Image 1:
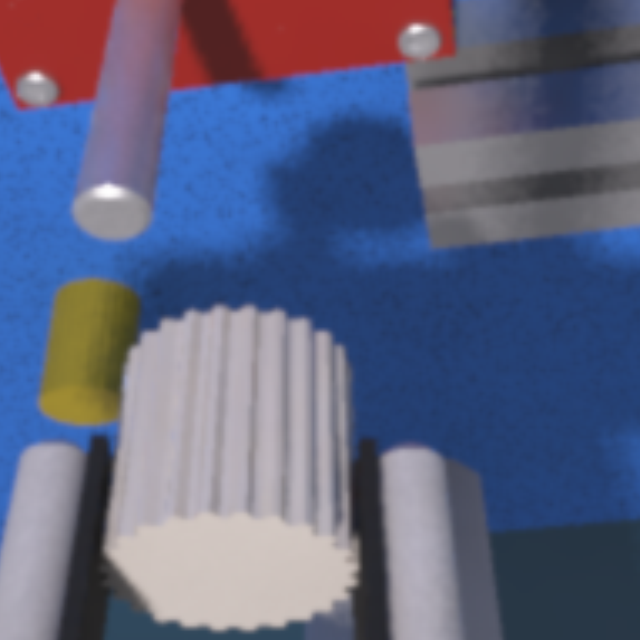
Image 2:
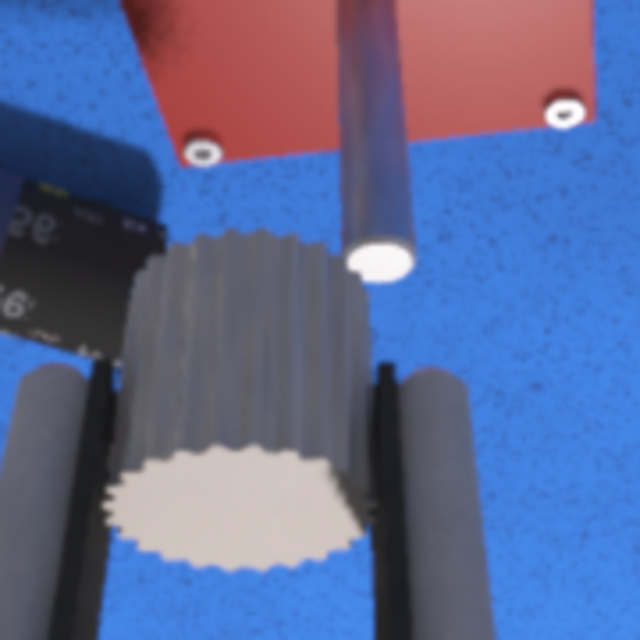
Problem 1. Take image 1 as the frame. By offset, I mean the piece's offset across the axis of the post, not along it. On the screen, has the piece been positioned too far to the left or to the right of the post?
It has been positioned too far to the right.
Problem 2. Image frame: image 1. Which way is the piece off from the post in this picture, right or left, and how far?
Right, 15 mm
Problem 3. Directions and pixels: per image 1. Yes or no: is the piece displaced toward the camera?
No
